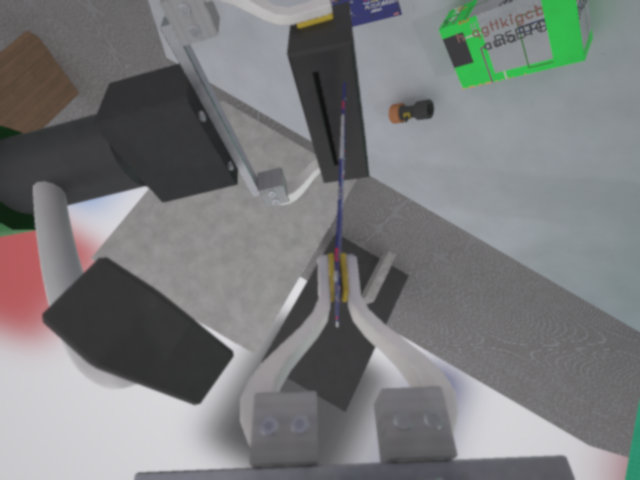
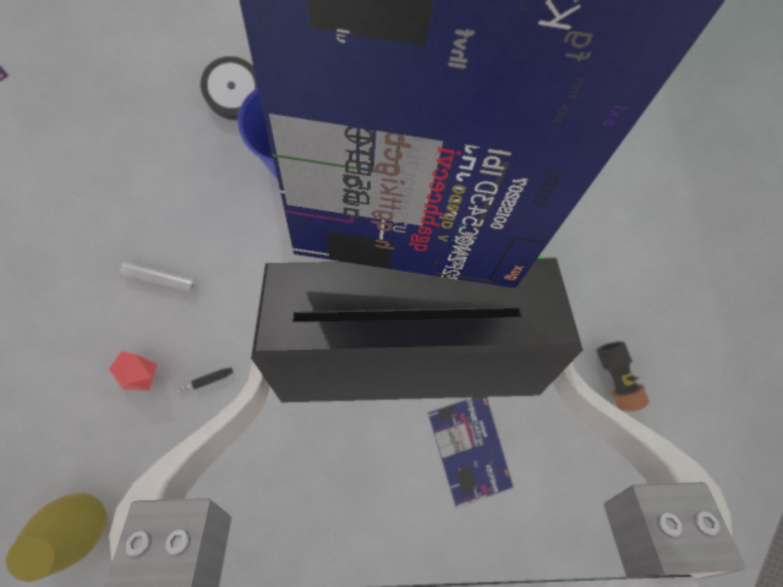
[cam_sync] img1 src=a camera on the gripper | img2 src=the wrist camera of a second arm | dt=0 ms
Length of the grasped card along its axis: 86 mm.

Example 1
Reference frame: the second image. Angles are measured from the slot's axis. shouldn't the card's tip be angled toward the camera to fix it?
yes

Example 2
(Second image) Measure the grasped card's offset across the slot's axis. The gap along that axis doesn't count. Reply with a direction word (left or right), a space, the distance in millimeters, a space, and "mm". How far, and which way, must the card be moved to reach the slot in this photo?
right 1.4 mm

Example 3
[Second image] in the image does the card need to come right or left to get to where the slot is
right

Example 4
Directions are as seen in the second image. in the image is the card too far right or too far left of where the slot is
too far left

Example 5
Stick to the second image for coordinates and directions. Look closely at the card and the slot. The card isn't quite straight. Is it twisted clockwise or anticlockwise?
clockwise

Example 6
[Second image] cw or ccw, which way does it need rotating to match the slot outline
ccw

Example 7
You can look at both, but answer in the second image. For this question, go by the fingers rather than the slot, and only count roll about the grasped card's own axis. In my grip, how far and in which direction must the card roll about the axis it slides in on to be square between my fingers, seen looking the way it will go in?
3° clockwise

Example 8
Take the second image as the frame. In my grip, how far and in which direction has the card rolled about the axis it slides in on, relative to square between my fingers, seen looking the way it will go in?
3° counterclockwise

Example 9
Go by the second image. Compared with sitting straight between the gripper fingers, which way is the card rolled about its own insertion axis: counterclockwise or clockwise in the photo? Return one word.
counterclockwise

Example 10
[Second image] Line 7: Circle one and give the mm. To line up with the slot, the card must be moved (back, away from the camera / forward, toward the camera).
Forward, toward the camera, 8.0 mm

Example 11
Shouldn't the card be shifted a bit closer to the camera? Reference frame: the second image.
Yes

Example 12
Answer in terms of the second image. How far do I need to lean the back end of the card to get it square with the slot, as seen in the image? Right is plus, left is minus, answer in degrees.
-5°

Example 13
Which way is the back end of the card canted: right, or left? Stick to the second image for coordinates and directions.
It's canted right.

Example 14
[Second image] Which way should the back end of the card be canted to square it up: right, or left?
It should be canted left.
